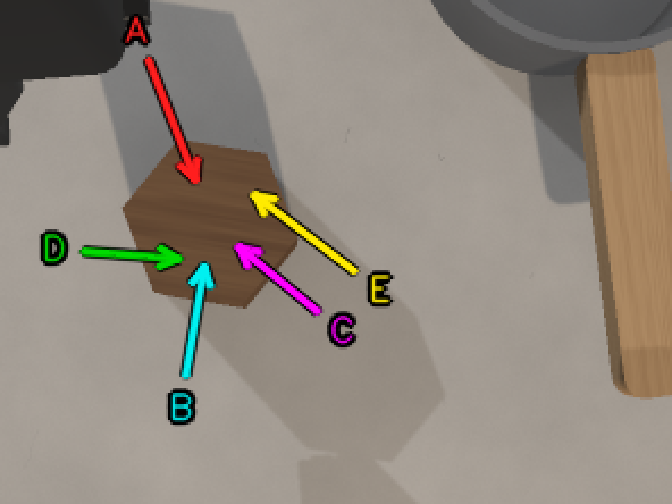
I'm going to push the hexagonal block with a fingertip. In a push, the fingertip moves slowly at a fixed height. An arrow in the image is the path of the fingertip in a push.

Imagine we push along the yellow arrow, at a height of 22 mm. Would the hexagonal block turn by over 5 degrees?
Yes
